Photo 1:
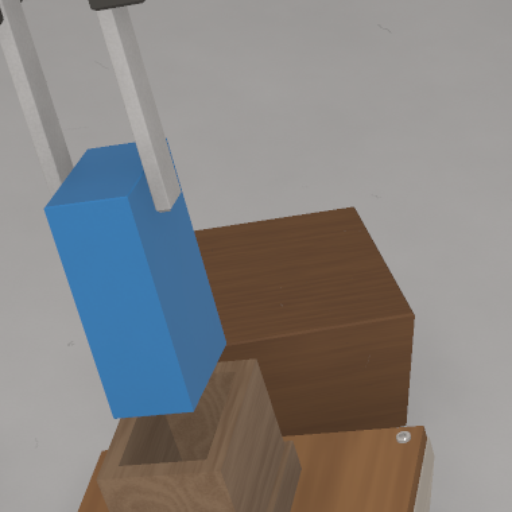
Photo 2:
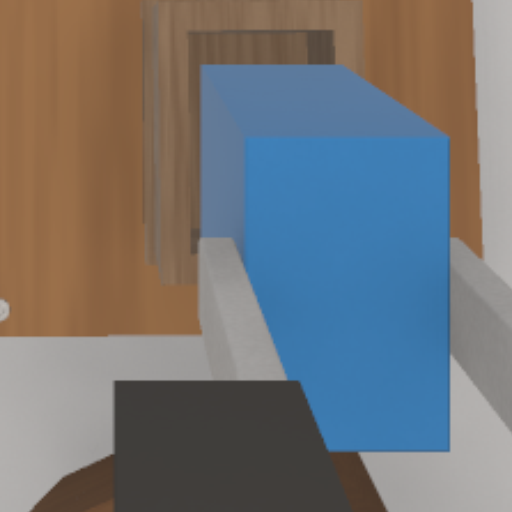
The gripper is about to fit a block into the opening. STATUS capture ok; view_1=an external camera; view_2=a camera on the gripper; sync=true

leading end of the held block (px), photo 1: x=171, y=381
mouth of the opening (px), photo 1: x=178, y=417
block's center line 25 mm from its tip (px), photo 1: x=147, y=304
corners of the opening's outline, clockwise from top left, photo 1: x=151, y=379, x=235, y=371, x=206, y=459, x=118, y=466
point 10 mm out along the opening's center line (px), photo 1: x=168, y=390
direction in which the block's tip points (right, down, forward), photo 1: [0.26, 0.85, 0.46]
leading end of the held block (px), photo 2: x=271, y=172
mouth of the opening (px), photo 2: x=263, y=140
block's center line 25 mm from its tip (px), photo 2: x=294, y=209
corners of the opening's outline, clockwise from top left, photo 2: x=187, y=30, x=334, y=29, x=340, y=253, x=191, y=254
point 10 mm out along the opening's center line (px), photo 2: x=270, y=144
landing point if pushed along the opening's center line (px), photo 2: x=264, y=167
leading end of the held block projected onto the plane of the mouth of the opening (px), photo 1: x=181, y=407

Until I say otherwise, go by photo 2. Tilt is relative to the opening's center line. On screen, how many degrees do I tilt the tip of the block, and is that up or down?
7°, down

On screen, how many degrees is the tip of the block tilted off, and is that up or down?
7°, up

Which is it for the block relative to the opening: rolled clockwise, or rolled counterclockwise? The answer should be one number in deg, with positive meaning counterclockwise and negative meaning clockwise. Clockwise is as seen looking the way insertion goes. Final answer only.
0

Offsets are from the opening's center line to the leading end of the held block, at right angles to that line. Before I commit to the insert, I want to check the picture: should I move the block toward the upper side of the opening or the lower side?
Move it toward the upper side in the picture.

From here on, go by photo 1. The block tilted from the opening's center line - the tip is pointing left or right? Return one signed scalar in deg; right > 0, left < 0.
-3

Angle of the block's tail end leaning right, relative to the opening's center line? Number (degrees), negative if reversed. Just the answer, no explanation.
3

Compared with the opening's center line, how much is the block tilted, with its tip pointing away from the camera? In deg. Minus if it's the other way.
-6

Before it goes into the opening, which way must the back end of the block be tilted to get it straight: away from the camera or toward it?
The back end must be tilted 6° toward the camera.
